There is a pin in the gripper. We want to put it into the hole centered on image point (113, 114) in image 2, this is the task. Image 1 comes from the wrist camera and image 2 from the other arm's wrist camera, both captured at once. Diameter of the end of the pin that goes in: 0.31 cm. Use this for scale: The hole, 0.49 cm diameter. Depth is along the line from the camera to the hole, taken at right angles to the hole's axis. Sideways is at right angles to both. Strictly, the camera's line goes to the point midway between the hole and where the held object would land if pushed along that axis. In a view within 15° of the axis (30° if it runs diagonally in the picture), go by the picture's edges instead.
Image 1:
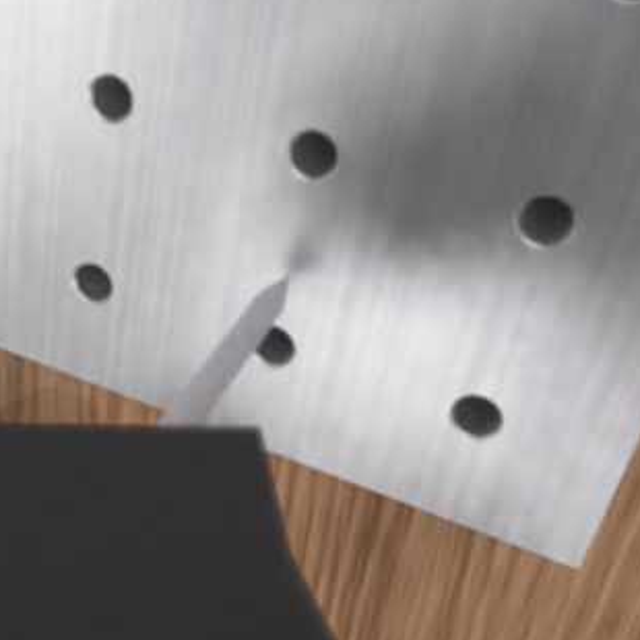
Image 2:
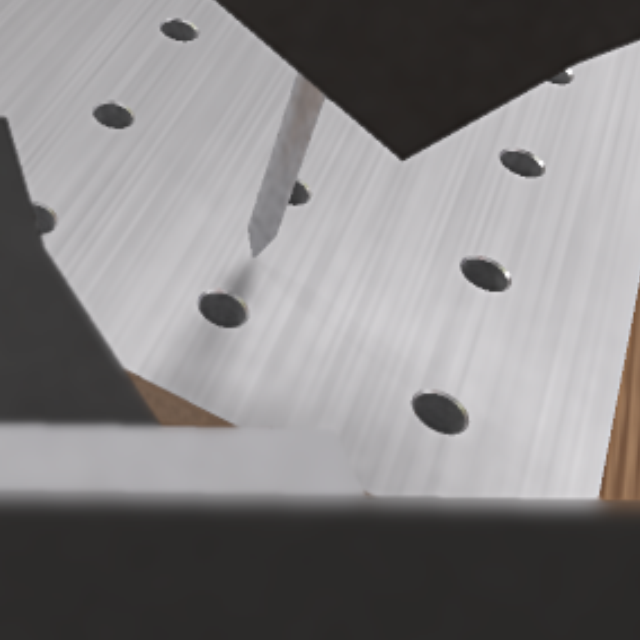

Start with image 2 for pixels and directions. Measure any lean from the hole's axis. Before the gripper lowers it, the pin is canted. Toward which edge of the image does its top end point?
Left
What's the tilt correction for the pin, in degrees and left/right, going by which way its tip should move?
2.6° left
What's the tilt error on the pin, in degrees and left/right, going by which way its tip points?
2.6° right
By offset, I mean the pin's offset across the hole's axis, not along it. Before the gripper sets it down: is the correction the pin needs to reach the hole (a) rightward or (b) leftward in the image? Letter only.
b
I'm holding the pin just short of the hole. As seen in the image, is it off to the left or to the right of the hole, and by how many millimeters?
To the right, 20.2 mm
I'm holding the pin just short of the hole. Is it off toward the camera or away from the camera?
It's off toward the camera.
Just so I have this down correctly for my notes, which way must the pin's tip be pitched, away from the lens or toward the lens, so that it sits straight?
Toward
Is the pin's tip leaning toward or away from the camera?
It's leaning away from the camera.
